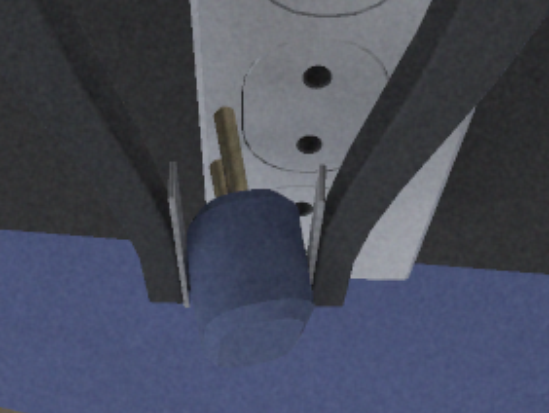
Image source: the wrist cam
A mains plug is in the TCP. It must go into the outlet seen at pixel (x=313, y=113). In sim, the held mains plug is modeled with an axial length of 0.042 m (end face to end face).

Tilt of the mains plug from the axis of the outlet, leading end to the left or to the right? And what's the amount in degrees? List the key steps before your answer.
Leading end at [220, 138]
30 mm back along its center line: [247, 287]
If it were straight, that would be at [218, 280]
The difference has a component of 29.0 px to the right
At about 4.63 px/mm, that's 29.0 / 4.63 = 6.3 mm
Its tail end leans asin(6.3 / 30) = 12° that way, so its leading end points to the left
Answer: 12 deg left

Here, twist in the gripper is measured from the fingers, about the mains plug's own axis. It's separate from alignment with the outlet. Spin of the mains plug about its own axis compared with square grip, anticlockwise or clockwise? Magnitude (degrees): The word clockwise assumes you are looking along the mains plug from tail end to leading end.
5 deg clockwise

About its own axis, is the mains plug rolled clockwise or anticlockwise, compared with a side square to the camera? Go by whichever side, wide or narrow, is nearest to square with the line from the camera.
Clockwise

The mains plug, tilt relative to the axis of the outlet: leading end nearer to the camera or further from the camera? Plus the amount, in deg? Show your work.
If it were straight, the mains plug would be seen about 55° from end-on
It's seen about 63° from end-on
Its tail end leans 63 - 55 = 8° further from the camera, so its leading end points nearer to the camera
Answer: 8 deg nearer

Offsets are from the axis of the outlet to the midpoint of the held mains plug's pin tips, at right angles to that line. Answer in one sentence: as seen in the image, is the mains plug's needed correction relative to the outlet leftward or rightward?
Its needed correction is rightward.

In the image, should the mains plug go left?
No

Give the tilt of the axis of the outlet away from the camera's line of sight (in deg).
53

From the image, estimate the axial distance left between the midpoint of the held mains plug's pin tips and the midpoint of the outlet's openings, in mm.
5.9

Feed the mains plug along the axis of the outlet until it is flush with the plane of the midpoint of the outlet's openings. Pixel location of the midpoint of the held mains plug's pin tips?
[221, 110]

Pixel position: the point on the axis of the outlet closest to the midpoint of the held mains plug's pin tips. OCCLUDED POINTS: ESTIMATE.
[312, 140]
